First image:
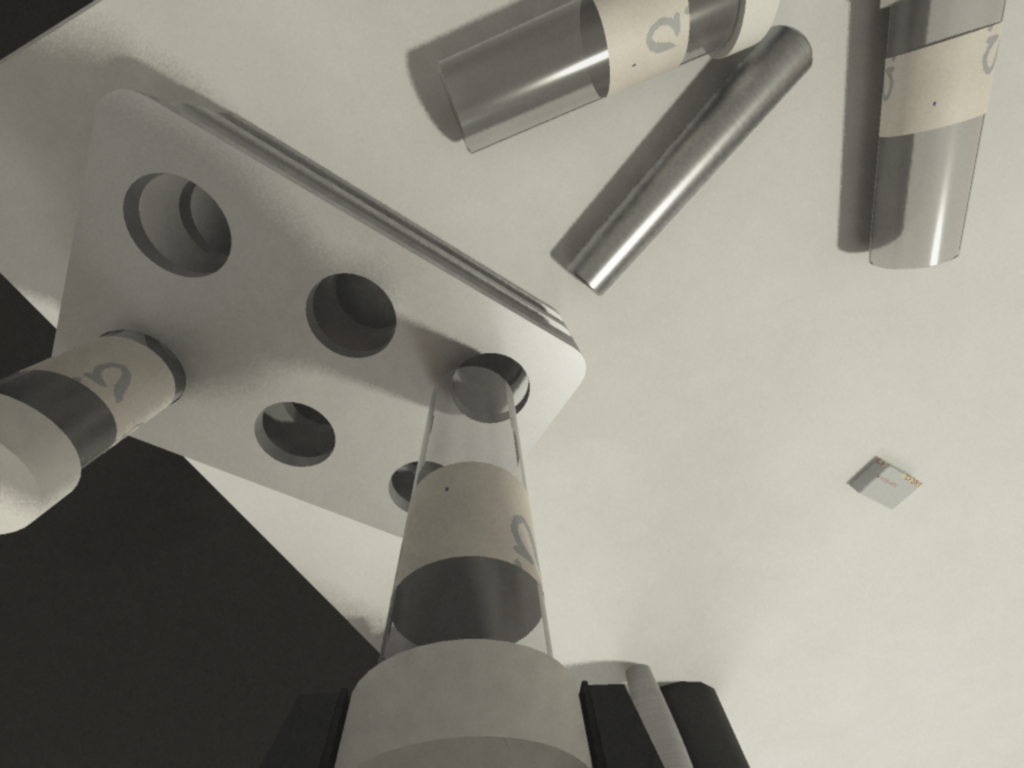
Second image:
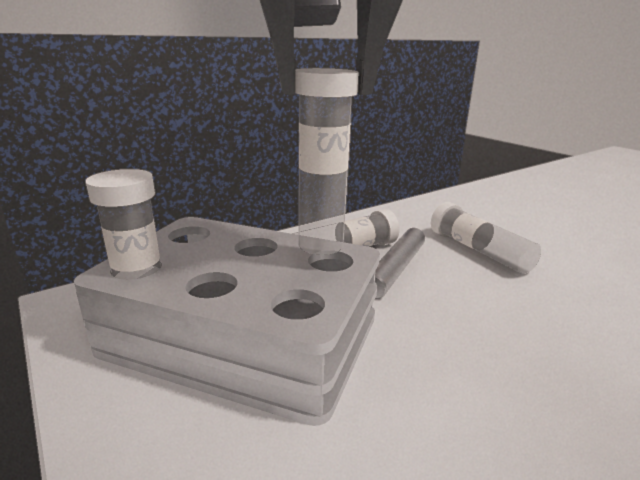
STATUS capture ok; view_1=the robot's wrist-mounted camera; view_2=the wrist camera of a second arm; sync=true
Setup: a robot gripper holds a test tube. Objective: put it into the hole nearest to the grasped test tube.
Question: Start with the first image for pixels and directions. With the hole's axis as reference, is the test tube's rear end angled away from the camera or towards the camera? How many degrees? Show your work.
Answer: Tip at [472, 402]
50 mm back along its center line: [470, 507]
If it were straight, that would be at [468, 504]
The difference has a component of 3.1 px away from the camera
At about 3.25 px/mm, that's 3.1 / 3.25 = 1.0 mm
Its rear end leans asin(1.0 / 50) = 1° that way, so its tip points towards the camera
Answer: away, 1 deg
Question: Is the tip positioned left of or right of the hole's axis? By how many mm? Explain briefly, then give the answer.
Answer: Tip at [472, 402], hole at [490, 389]
Gap along the axis ≈ 10.6 mm
Pushed straight in, it lands at [473, 388]
Its miss has a component of 17.5 px left
Scale that way ≈ 2.75 px/mm
Offset = 17.5 / 2.75 = 6.4 mm
Answer: left, 6.4 mm
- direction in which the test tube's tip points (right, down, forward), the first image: [-0.07, -0.46, 0.88]
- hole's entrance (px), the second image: [330, 260]
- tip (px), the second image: [320, 245]
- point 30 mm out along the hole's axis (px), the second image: [331, 216]
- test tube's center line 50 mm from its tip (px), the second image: [323, 167]
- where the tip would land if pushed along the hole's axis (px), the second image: [320, 260]
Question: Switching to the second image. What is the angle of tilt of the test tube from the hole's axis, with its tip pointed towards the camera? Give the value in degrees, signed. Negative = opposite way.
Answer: -1
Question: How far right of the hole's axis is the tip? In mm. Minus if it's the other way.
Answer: -6.4
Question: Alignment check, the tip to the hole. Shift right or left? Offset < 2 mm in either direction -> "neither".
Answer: right
